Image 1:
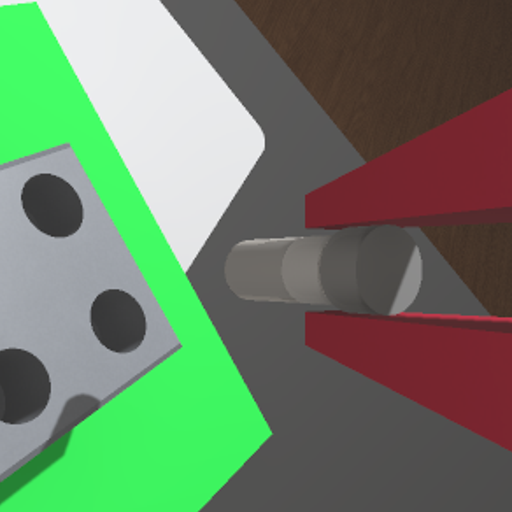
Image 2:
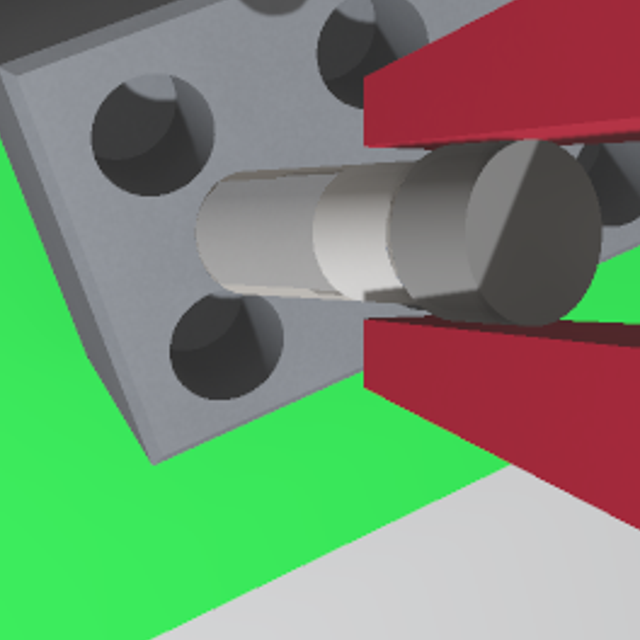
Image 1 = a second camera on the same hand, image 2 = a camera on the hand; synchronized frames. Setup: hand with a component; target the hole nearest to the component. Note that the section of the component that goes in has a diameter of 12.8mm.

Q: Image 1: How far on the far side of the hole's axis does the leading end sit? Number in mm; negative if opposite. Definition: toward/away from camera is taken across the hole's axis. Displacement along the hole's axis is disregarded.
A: 1.6
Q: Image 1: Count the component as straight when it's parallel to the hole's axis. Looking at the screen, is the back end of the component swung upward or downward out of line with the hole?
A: downward
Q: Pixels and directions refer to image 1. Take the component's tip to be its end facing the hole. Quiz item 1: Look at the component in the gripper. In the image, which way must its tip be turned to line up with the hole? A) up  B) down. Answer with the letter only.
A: B
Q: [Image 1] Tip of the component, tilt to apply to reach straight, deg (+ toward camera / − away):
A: 18°
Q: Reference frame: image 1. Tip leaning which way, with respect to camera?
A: Away from the camera.
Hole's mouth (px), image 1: (119,320)
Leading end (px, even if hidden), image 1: (248,270)
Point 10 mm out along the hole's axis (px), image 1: (144,310)
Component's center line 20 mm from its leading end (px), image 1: (304,270)
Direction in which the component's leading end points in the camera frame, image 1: [-0.63, 0.00, 0.78]
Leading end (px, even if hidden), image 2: (243,232)
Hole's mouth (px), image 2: (154,135)
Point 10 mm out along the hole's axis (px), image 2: (174,154)
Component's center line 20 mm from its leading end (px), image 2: (359,232)
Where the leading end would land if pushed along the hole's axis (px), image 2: (141,134)
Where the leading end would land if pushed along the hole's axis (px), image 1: (124,320)
